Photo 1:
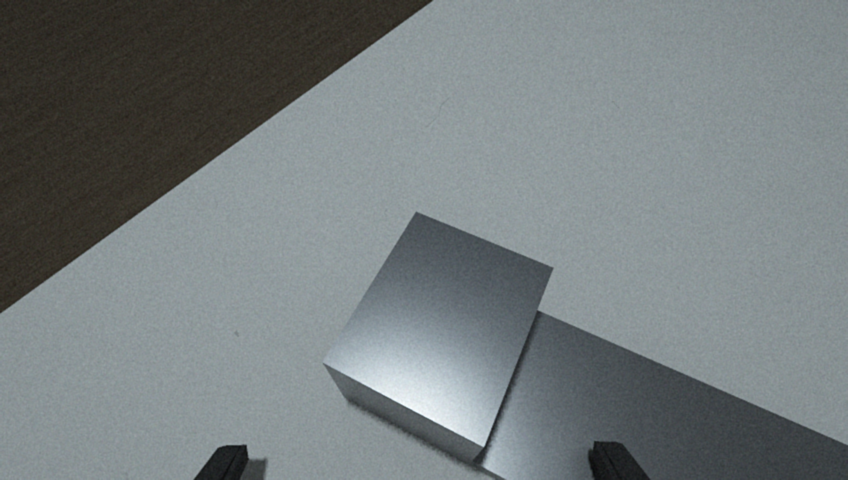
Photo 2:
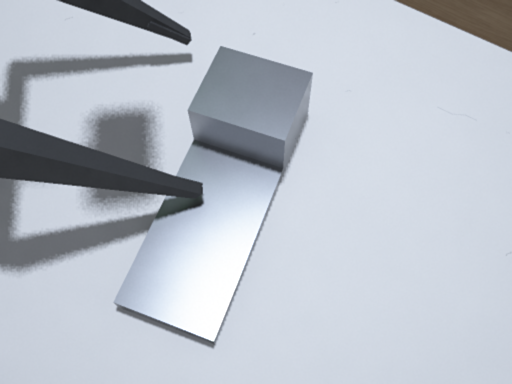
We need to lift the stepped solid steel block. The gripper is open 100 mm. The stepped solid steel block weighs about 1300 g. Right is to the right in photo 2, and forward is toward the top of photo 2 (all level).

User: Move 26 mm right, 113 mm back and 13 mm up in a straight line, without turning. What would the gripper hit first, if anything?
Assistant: The stepped solid steel block
